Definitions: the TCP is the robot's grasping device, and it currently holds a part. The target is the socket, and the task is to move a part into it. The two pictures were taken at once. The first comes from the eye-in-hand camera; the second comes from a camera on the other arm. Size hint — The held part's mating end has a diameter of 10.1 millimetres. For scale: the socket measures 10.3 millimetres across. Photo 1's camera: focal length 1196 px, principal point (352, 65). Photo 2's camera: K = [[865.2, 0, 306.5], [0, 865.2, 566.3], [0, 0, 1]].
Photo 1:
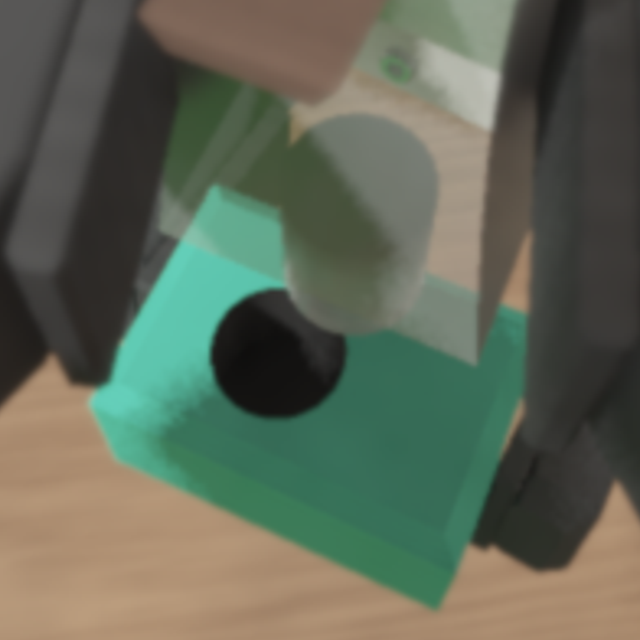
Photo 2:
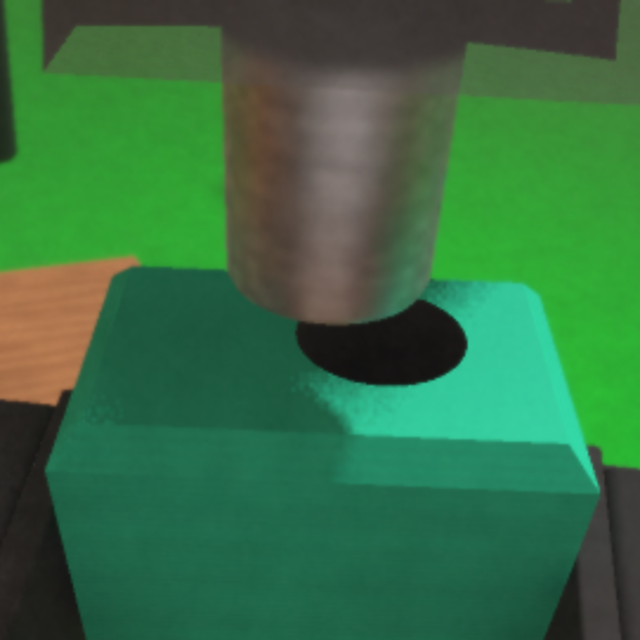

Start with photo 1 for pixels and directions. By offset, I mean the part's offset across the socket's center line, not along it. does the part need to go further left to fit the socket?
yes
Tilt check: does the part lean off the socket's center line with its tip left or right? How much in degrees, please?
right, 1°
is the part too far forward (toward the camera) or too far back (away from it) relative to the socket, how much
too far back, 3.6 mm
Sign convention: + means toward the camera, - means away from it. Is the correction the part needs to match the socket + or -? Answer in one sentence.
The correction is +.
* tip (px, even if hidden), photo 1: (354, 269)
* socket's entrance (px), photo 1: (278, 351)
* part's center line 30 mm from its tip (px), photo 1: (365, 32)
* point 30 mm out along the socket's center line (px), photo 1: (266, 152)
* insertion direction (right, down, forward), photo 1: [-0.03, 0.55, 0.83]
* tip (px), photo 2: (328, 273)
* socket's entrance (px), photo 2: (381, 335)
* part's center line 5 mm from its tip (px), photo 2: (334, 170)
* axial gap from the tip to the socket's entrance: 6.8 mm
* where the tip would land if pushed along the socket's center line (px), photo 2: (321, 387)
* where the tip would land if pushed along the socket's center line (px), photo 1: (351, 306)
